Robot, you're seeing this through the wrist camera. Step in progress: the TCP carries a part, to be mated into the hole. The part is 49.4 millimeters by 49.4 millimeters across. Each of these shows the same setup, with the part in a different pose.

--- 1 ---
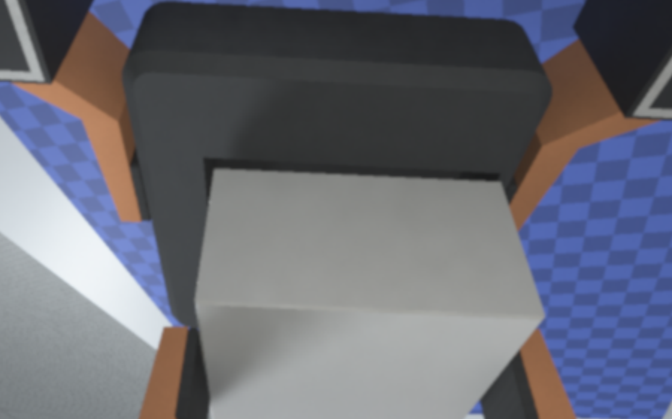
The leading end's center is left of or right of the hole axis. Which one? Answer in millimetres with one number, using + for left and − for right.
-1.1
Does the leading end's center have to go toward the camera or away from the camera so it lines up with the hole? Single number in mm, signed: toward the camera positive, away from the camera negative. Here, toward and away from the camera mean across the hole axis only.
-0.6
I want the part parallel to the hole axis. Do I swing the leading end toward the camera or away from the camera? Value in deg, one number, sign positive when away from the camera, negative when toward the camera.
0
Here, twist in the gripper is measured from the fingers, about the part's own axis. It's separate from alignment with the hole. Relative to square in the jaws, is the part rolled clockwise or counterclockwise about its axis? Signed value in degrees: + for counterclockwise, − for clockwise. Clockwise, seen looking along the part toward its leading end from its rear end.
-4
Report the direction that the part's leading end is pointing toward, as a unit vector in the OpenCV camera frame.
[0.03, -0.77, 0.64]

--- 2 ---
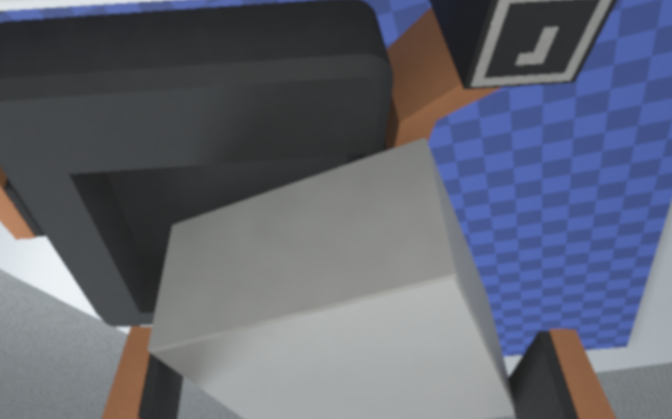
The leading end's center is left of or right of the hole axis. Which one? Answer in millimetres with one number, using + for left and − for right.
-22.4
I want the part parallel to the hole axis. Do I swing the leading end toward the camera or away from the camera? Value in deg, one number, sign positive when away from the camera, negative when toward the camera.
-4
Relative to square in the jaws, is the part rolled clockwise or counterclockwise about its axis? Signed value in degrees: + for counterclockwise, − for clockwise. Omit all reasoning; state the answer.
25
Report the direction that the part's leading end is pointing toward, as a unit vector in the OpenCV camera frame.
[0.03, -0.77, 0.64]

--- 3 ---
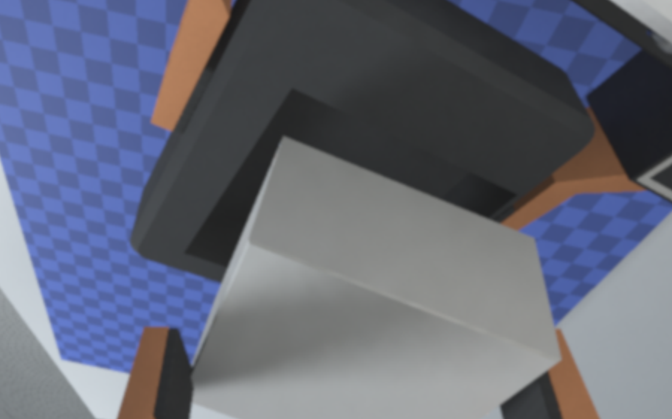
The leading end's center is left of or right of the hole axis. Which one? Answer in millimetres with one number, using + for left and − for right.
-2.8
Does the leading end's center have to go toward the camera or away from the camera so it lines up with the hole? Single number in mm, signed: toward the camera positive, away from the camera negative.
3.9
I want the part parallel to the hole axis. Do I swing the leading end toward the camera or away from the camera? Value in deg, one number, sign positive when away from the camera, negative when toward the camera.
-9
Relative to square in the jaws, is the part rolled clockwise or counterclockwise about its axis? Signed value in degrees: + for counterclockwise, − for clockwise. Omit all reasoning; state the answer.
-21
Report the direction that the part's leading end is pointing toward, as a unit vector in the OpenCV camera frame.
[0.19, -0.67, 0.72]

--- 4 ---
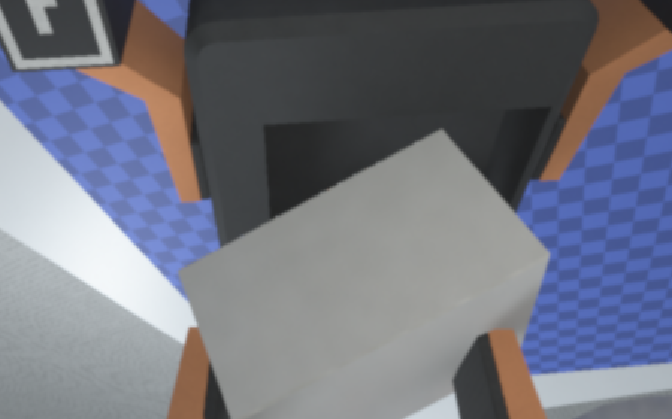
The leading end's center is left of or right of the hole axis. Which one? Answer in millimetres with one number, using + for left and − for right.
13.1
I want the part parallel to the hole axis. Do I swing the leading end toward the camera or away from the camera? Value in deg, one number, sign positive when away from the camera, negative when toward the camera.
9
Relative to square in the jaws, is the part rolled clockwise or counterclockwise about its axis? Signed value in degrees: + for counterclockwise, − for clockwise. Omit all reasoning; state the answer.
15
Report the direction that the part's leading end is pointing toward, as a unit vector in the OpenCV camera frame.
[-0.38, -0.74, 0.55]

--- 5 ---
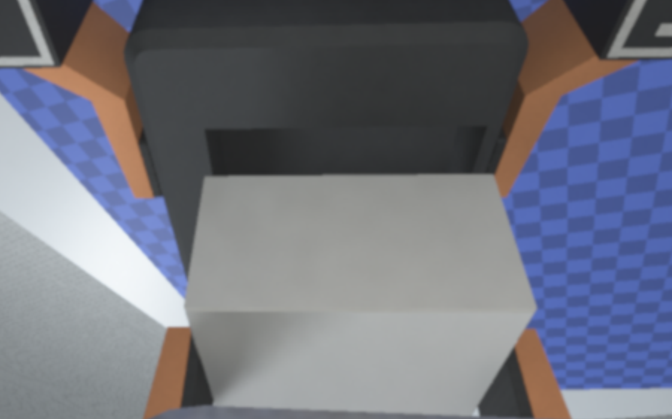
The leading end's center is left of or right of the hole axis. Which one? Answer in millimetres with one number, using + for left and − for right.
0.0
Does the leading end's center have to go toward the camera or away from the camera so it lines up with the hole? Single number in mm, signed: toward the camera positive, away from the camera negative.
0.0
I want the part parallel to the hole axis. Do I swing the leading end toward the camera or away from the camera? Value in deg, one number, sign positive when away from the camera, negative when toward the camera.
0
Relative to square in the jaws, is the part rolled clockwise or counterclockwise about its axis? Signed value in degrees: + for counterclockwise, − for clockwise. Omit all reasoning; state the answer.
0
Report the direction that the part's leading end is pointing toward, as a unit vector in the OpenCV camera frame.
[0.03, -0.77, 0.64]
